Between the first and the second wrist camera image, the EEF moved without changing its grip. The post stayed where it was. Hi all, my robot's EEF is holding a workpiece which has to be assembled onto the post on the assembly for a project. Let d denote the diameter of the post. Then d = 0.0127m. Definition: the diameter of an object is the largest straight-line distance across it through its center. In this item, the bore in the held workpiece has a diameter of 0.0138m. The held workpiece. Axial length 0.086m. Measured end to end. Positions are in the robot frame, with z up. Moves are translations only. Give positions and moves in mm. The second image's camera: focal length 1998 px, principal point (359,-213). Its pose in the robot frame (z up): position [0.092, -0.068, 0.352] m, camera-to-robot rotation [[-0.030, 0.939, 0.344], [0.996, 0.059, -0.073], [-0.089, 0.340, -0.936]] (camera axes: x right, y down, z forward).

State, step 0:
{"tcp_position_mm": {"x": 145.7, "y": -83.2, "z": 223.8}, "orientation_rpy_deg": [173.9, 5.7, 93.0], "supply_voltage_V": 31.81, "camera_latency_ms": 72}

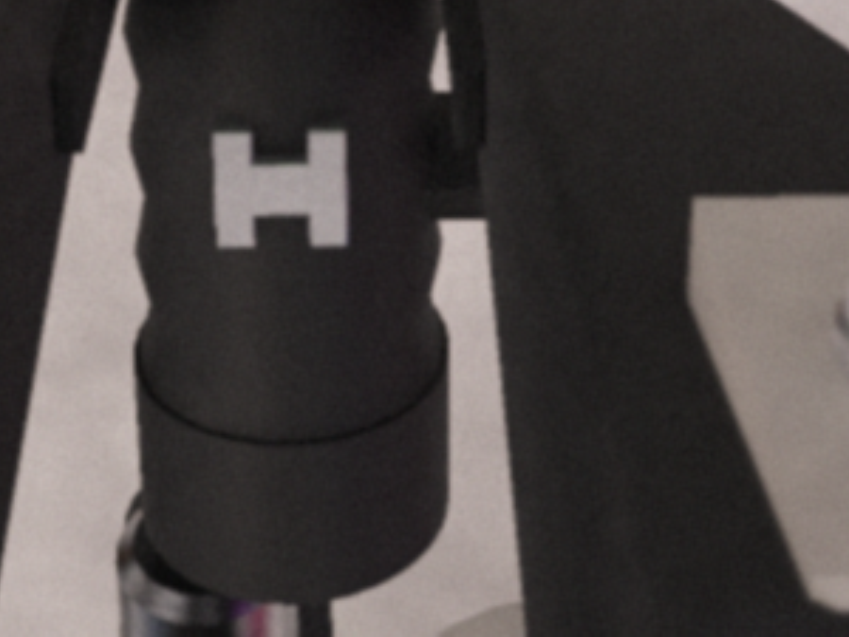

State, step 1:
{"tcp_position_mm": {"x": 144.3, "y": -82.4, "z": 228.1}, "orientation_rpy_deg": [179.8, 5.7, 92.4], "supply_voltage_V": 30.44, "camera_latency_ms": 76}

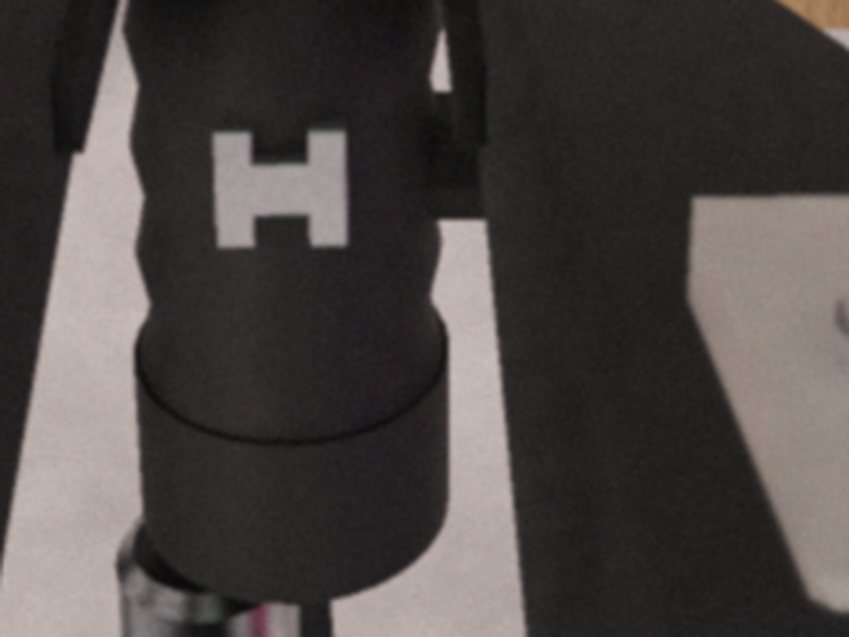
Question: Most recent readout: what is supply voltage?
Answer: 30.44 V
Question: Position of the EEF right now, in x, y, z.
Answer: {"x": 144.3, "y": -82.4, "z": 228.1}
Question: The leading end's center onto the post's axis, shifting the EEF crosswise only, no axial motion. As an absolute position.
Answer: {"x": 144.6, "y": -88.7, "z": 229.4}
